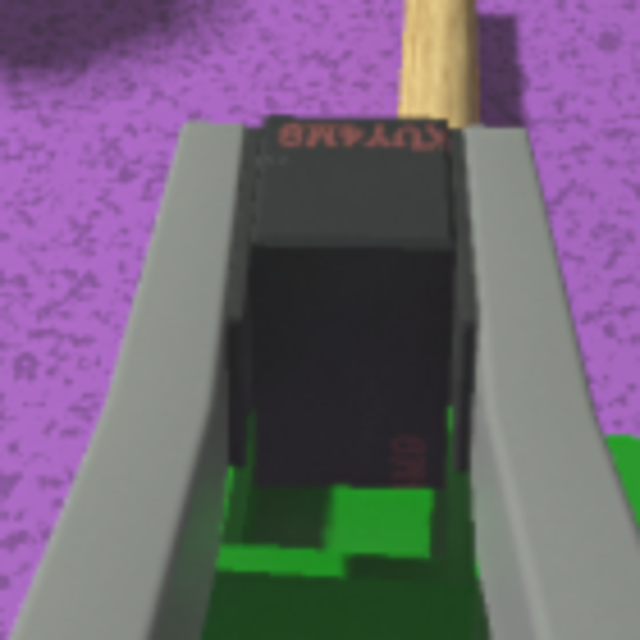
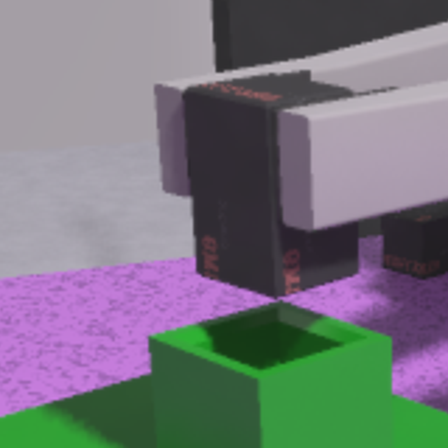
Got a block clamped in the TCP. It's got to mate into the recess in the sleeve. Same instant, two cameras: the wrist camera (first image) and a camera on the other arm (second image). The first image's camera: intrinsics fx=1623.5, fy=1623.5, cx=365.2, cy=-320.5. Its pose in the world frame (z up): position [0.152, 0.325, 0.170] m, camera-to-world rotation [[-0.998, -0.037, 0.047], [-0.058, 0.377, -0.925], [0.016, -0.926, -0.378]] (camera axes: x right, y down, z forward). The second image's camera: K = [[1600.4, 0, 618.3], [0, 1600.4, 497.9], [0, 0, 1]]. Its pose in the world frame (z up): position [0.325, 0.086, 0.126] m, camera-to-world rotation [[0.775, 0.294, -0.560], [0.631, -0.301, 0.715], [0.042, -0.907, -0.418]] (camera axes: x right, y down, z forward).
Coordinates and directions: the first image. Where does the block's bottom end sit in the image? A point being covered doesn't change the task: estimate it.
(350, 416)
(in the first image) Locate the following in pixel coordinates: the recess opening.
(342, 459)
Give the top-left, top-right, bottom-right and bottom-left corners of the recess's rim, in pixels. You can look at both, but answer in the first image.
(262, 384), (434, 393), (431, 544), (240, 532)
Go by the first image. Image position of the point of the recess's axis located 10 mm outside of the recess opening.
(343, 373)
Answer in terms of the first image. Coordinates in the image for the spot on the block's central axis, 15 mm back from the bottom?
(353, 277)
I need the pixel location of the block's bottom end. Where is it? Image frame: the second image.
(278, 276)
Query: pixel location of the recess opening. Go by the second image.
(270, 336)
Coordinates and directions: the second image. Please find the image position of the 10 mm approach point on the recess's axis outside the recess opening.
(266, 266)
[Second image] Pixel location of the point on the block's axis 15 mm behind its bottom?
(273, 167)
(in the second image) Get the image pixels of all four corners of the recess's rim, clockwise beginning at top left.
(185, 336), (277, 310), (354, 337), (262, 365)
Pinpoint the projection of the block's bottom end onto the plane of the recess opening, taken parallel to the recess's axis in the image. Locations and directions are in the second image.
(281, 331)
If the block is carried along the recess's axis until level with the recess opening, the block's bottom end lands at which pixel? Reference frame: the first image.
(349, 484)
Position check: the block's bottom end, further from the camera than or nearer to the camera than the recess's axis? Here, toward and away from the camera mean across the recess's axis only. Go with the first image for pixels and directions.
Nearer
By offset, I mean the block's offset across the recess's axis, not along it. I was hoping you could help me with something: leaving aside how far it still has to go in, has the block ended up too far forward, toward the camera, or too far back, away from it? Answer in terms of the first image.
forward
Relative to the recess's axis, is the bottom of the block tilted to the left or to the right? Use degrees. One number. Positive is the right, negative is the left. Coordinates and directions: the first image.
0
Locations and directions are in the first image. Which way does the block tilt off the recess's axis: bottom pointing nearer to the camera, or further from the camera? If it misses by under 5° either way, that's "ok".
ok
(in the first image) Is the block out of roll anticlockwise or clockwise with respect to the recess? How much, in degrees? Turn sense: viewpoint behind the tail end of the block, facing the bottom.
3° anticlockwise
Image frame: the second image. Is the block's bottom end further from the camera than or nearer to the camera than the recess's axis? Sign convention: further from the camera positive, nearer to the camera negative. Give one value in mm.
2
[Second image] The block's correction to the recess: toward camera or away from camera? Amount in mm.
Toward camera, 2 mm.
